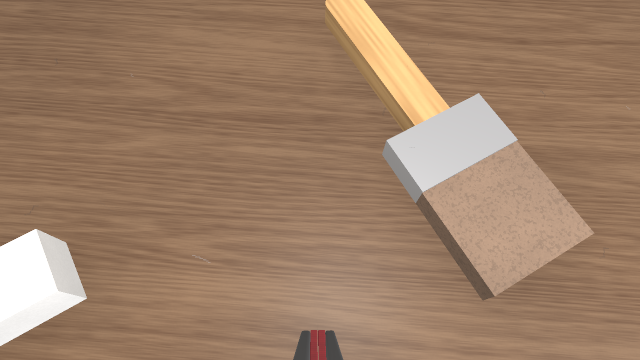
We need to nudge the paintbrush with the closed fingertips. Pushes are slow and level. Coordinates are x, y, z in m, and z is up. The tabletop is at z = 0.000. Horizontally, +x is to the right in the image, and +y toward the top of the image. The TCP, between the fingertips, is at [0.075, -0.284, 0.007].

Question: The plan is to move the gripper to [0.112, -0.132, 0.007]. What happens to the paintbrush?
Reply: It slides, and turns clockwise by about 20° (seen from above).

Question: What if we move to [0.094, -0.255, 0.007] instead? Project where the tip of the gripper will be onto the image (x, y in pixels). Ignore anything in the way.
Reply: [368, 264]

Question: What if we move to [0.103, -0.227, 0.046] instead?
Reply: [404, 149]

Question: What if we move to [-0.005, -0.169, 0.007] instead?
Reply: [142, 75]
